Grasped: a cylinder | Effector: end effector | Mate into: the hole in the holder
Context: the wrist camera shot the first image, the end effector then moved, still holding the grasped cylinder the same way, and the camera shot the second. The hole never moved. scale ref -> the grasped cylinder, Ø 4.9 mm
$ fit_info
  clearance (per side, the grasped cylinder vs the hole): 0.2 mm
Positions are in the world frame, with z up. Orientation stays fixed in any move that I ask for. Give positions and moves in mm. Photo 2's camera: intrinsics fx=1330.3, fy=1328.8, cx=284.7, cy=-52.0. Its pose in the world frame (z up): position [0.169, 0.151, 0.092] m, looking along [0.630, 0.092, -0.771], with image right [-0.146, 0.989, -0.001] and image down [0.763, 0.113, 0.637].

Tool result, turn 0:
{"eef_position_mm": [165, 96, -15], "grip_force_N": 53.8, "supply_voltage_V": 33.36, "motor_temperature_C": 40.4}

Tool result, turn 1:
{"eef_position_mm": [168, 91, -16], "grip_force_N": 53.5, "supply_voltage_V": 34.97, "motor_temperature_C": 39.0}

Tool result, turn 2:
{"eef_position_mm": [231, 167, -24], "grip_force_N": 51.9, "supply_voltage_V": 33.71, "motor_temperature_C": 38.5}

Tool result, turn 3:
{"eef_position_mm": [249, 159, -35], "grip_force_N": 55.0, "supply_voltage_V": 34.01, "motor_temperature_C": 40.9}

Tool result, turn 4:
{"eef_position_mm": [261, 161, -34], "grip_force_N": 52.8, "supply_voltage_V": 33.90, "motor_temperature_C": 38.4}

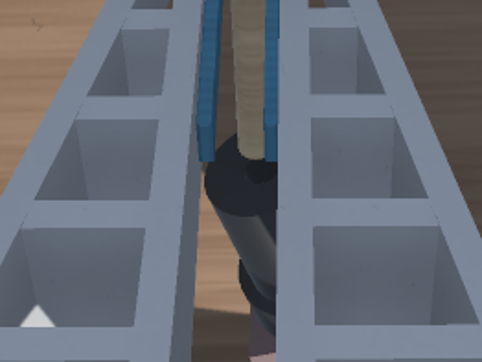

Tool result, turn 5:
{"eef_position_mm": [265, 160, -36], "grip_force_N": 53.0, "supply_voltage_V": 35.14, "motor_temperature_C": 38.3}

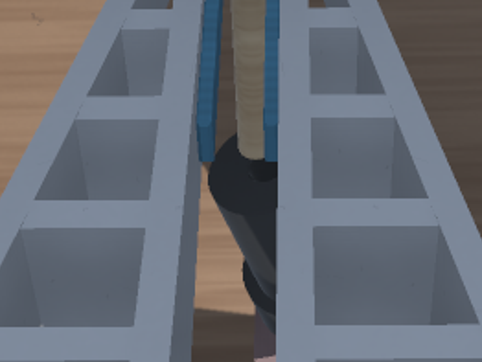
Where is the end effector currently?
[265, 160, -36]
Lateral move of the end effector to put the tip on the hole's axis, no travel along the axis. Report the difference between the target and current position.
[0, 0, -1]
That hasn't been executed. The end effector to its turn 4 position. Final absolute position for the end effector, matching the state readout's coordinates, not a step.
[261, 161, -34]
